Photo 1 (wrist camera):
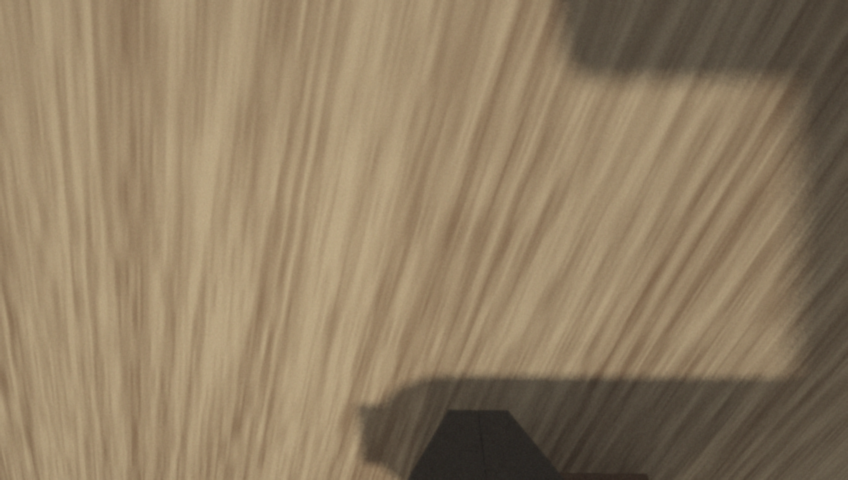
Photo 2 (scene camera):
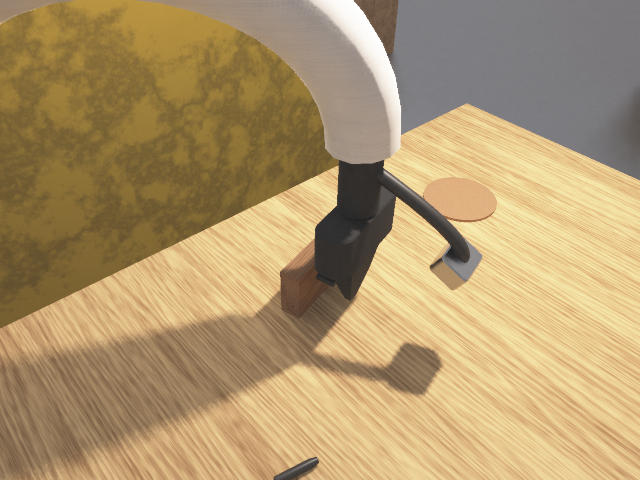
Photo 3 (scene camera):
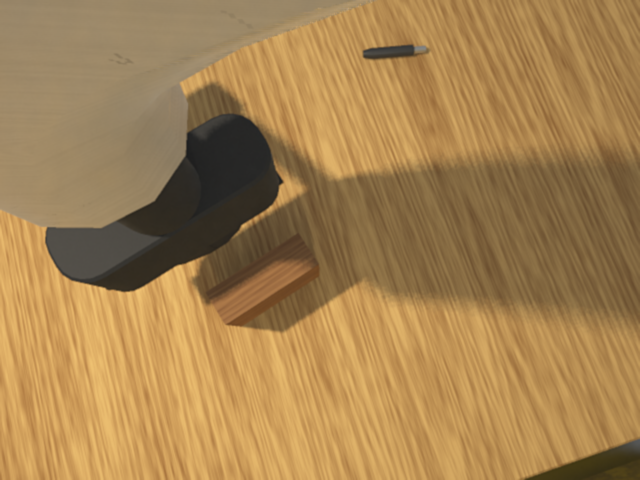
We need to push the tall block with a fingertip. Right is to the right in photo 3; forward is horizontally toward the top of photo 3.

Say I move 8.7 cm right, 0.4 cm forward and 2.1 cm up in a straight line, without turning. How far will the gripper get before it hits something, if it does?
About 5.2 cm
